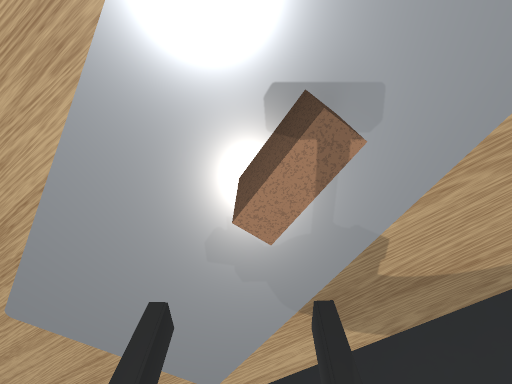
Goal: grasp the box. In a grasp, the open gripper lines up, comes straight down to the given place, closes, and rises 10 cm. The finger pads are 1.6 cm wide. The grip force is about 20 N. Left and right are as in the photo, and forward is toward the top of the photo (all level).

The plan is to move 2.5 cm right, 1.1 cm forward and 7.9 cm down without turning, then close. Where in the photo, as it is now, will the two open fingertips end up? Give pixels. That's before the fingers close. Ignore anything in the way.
[241, 199] and [332, 197]

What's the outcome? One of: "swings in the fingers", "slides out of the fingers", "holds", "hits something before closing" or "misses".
hits something before closing
